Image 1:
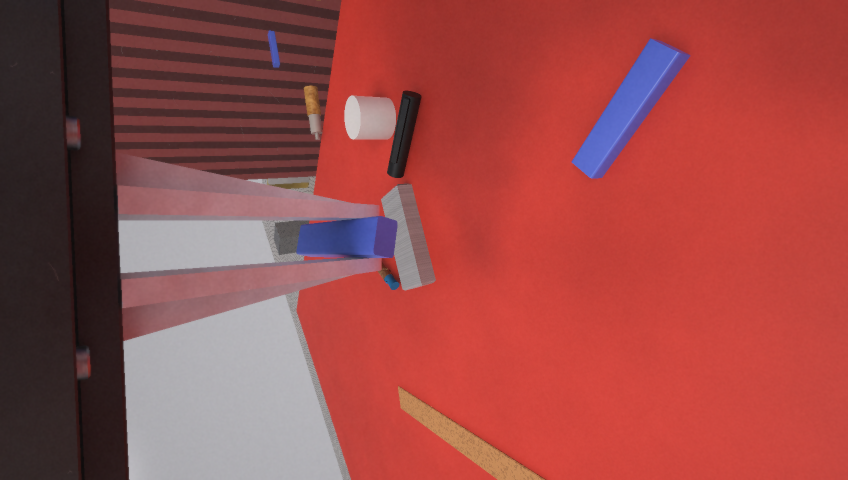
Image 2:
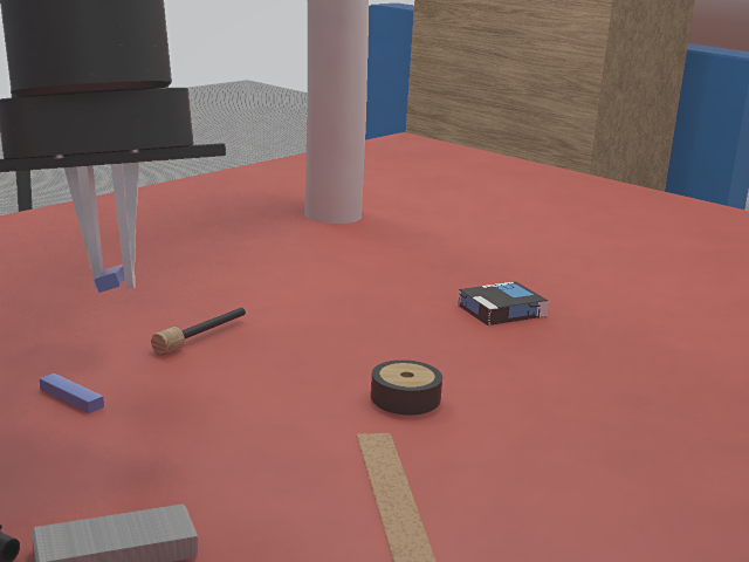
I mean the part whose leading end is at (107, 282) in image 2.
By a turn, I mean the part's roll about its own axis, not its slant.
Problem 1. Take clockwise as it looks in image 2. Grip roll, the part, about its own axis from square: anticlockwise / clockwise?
anticlockwise

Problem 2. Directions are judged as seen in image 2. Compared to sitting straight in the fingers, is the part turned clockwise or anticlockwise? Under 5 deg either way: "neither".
anticlockwise

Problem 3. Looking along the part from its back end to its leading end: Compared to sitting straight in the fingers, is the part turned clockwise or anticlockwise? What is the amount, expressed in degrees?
clockwise, 13 deg

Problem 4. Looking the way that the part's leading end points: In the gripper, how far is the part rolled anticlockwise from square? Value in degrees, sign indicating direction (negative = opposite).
-13
